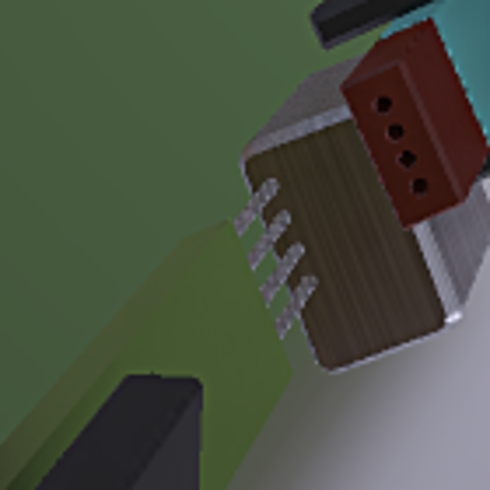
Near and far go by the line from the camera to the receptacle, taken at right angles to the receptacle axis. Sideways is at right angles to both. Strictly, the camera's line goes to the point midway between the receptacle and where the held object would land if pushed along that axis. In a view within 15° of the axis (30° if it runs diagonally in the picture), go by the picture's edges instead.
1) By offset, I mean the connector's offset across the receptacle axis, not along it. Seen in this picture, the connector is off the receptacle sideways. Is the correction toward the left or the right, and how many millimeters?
Toward the right, 3.4 mm
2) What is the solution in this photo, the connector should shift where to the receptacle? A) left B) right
B
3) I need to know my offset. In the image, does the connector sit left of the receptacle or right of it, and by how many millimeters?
Left of it, 3.4 mm
